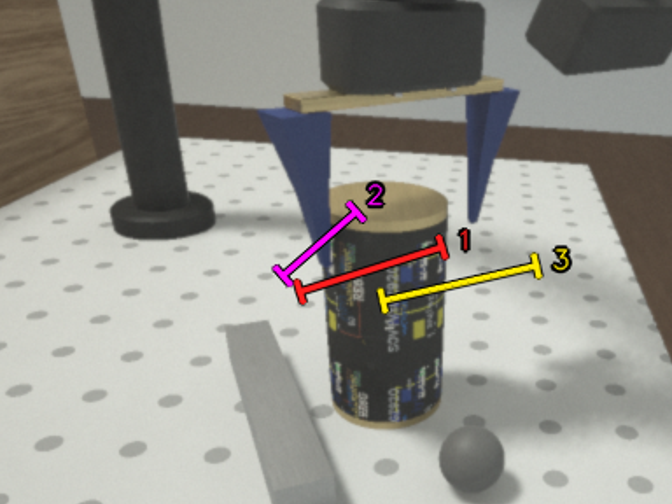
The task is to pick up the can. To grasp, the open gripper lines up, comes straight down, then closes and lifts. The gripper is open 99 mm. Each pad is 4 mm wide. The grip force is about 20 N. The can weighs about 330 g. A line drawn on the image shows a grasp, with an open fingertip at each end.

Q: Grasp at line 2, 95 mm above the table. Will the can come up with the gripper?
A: No.
